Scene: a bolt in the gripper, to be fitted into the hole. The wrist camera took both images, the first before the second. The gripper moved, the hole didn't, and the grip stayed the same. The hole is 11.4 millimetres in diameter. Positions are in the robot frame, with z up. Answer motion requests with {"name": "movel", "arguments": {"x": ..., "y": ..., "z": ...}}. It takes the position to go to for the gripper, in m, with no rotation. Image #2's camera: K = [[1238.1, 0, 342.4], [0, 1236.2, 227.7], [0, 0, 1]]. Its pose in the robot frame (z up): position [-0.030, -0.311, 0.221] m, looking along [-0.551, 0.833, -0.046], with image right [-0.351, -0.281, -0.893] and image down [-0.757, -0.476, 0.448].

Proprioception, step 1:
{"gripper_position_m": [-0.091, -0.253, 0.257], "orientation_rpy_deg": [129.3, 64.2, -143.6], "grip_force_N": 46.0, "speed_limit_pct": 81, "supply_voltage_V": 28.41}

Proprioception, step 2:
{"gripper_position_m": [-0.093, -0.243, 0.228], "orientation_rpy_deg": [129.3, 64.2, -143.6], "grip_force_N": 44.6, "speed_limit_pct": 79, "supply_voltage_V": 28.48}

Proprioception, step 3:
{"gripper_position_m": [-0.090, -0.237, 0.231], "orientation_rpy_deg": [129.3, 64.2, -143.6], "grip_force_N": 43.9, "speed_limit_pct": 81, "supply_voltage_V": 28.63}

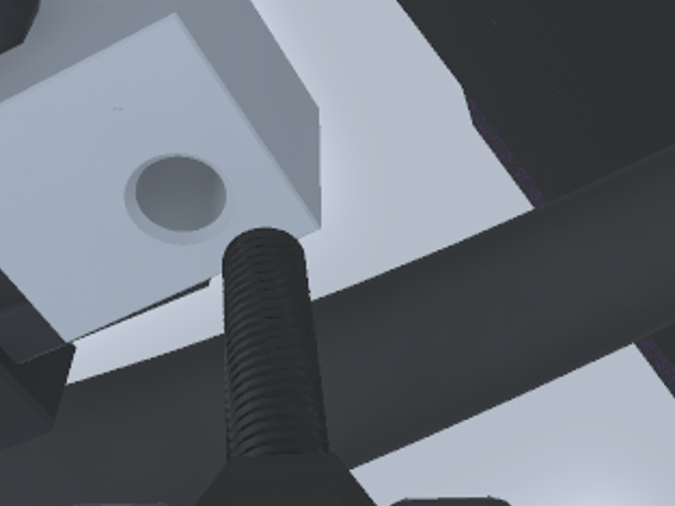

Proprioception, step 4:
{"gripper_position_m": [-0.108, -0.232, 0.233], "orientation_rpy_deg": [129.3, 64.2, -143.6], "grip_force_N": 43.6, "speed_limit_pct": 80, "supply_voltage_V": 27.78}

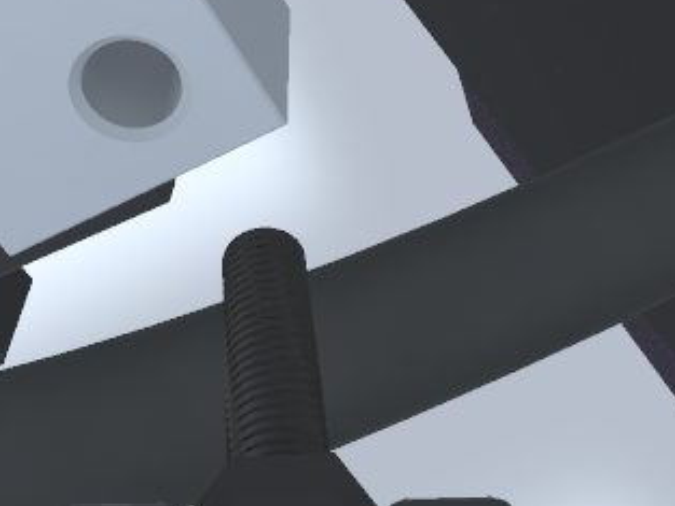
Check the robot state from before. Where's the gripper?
[-0.108, -0.232, 0.233]
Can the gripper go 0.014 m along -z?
{"name": "movel", "arguments": {"x": -0.108, "y": -0.232, "z": 0.219}}
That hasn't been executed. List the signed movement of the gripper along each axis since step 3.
[-0.018, 0.005, 0.002]
